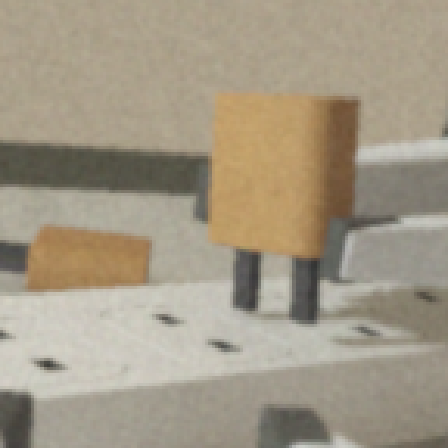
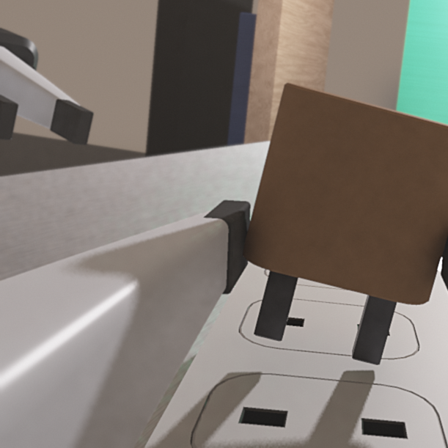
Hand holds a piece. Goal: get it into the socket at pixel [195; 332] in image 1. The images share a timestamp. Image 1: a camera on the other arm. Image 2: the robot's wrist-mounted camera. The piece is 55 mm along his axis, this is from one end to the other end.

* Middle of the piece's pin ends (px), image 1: (273, 316)
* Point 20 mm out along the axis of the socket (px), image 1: (205, 252)
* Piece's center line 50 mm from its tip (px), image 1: (284, 115)
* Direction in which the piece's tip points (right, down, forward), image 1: [-0.04, 0.99, 0.16]
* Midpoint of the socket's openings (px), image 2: (330, 325)
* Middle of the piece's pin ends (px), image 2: (317, 347)
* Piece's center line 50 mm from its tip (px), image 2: (375, 128)
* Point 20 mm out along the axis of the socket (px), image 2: (339, 249)
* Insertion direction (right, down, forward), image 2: [-0.12, 0.99, 0.12]
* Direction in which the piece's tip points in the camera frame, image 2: [-0.26, 0.96, 0.11]
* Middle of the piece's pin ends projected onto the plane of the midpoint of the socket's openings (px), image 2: (315, 361)
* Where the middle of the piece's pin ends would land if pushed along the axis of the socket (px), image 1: (272, 328)
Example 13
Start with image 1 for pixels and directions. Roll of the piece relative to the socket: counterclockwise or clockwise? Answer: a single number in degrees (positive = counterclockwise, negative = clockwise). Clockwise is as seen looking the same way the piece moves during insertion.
-1
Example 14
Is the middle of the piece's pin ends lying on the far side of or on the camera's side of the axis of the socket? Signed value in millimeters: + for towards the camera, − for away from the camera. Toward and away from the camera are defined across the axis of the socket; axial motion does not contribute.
-13.1
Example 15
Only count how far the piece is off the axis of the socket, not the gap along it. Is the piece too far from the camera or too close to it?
Too far from the camera, by 13.1 mm.
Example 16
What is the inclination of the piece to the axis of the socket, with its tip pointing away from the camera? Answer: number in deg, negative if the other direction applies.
-6
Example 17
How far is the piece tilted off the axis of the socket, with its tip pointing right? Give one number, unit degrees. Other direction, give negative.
+5
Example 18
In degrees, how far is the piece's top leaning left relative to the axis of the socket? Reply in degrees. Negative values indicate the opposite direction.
+5
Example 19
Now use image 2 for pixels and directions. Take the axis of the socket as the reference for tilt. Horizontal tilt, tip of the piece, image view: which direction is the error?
Left
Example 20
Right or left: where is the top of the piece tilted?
right
